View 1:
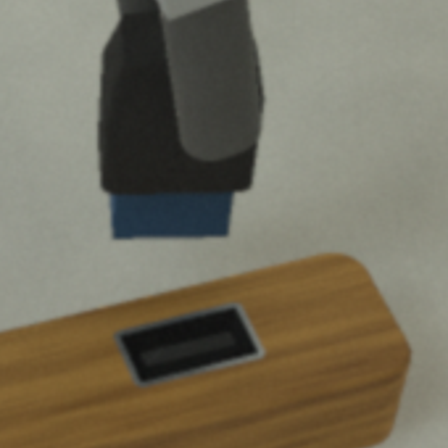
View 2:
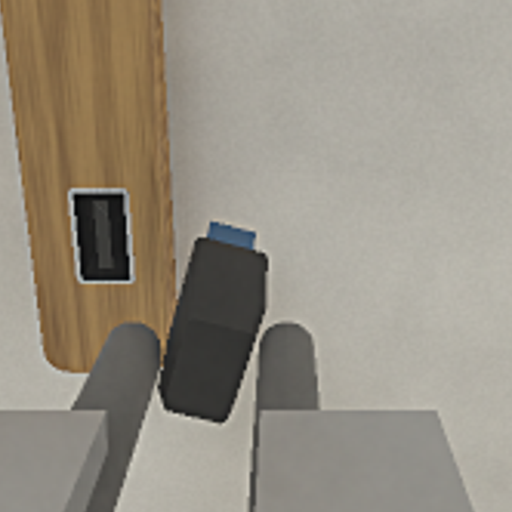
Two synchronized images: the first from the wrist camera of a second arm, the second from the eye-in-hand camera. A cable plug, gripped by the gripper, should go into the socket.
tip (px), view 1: (168, 219)
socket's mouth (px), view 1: (188, 344)
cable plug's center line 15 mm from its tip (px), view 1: (176, 134)
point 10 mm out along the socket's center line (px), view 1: (195, 290)
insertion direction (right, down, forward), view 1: [0.03, 0.58, 0.81]
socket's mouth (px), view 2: (102, 237)
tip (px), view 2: (221, 266)
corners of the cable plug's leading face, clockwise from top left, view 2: (210, 219), (255, 231), (231, 310), (187, 299)
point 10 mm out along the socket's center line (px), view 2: (90, 265)
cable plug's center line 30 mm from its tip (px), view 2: (208, 370)
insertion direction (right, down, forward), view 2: [-0.01, -0.44, 0.90]
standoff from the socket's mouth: 2.1 mm
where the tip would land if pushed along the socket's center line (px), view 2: (221, 260)
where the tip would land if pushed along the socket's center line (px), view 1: (166, 229)

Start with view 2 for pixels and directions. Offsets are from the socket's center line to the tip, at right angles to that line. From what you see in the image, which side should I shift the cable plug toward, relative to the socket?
The left

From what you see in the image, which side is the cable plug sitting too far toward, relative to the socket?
The right

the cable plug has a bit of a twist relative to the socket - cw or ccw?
cw

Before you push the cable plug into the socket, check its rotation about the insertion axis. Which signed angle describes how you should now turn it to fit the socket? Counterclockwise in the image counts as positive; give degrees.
+16°

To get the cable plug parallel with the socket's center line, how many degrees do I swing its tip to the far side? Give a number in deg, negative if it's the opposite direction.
0

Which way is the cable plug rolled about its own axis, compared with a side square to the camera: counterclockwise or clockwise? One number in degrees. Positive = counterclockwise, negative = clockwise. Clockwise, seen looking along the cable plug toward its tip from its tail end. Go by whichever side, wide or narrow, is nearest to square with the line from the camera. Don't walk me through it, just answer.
-9

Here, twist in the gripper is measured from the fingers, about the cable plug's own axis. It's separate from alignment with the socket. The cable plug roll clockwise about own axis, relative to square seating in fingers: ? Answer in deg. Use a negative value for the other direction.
16
